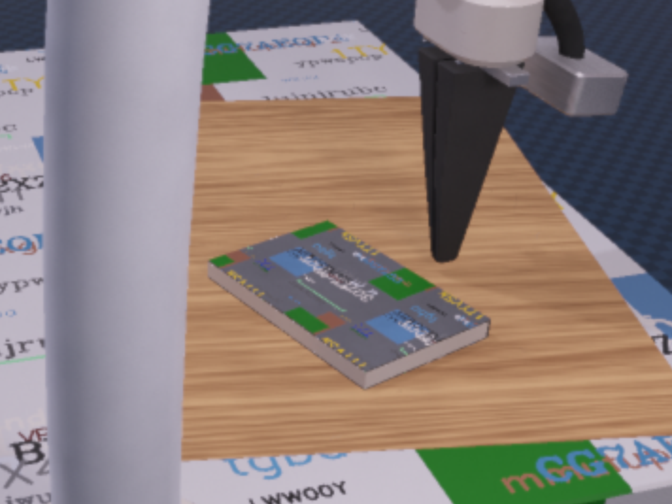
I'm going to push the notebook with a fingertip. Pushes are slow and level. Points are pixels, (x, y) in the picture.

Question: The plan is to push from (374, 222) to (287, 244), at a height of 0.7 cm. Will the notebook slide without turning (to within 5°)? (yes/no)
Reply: no
